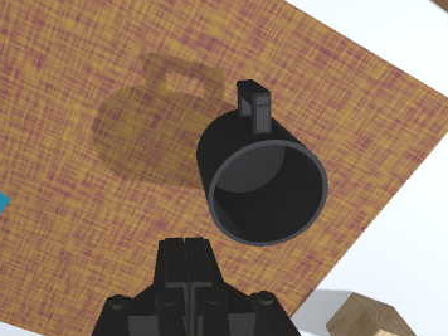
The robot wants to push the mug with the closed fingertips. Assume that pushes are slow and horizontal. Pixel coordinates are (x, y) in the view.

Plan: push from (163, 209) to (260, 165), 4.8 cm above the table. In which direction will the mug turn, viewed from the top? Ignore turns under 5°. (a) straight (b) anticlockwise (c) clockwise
a
